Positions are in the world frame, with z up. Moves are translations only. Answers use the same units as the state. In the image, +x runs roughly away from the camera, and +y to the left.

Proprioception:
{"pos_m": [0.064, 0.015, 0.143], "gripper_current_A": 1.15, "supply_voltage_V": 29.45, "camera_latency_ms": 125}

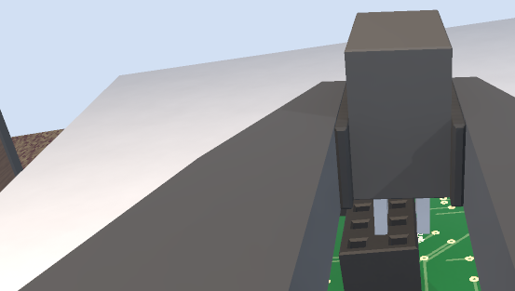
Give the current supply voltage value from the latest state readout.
29.45 V
